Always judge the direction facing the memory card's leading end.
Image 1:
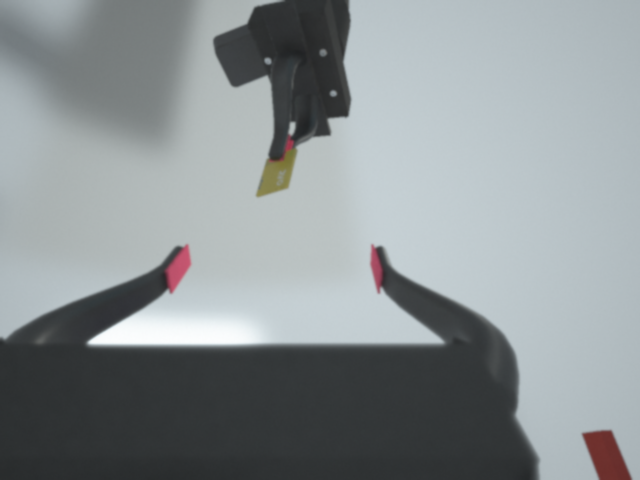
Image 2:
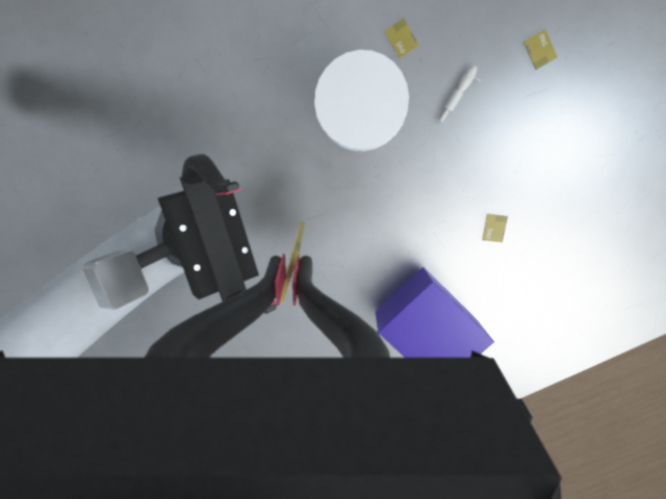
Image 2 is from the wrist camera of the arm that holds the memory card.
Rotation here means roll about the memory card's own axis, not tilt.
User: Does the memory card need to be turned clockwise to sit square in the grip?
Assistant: Yes
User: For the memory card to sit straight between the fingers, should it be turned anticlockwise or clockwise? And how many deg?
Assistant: 17 deg clockwise
